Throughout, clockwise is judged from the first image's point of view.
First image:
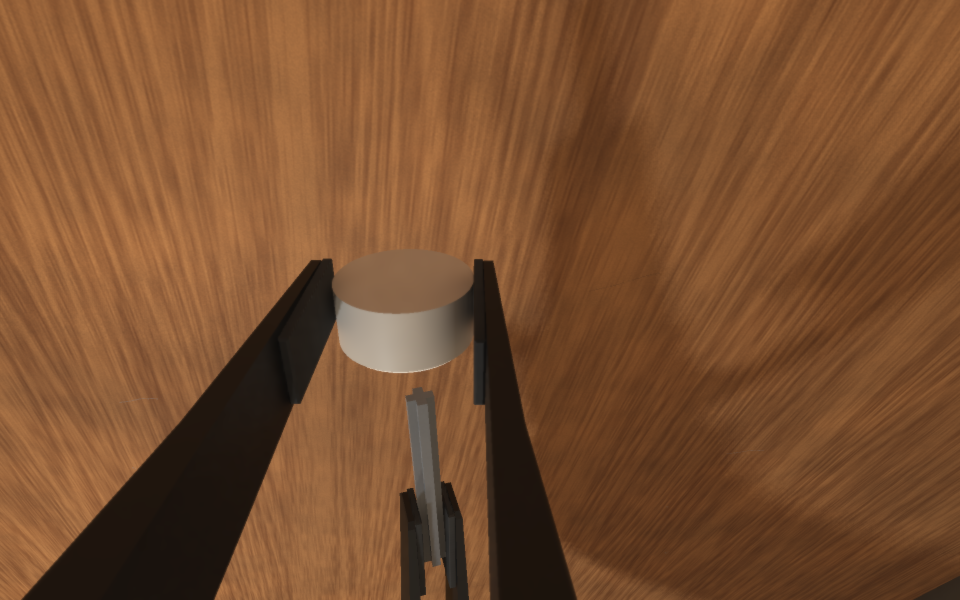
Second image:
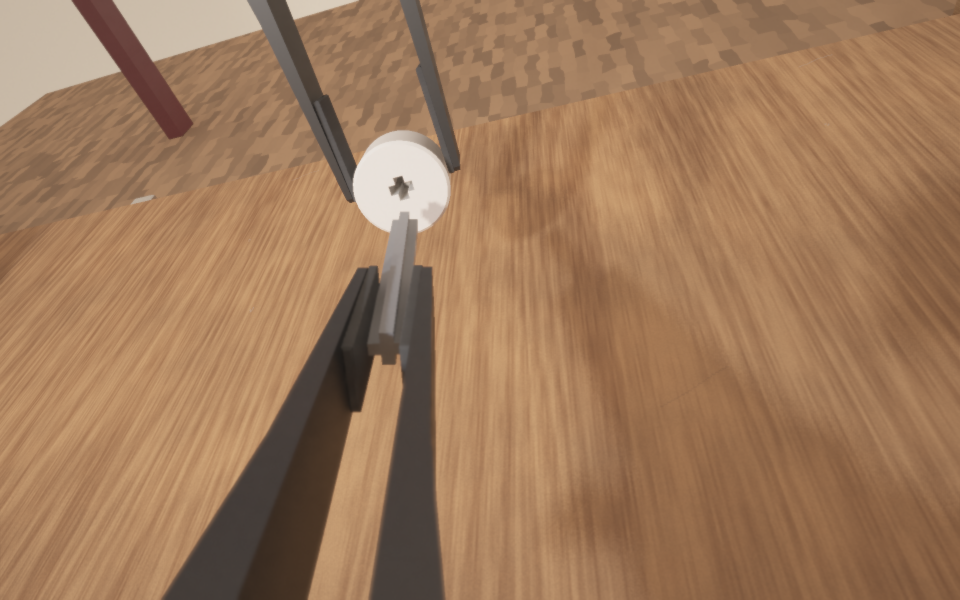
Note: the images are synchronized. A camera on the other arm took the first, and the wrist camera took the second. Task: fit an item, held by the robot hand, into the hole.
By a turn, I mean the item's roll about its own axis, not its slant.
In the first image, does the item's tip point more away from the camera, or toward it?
Toward
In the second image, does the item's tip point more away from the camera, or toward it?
Away
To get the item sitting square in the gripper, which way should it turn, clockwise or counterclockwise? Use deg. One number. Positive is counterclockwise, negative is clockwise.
0.0
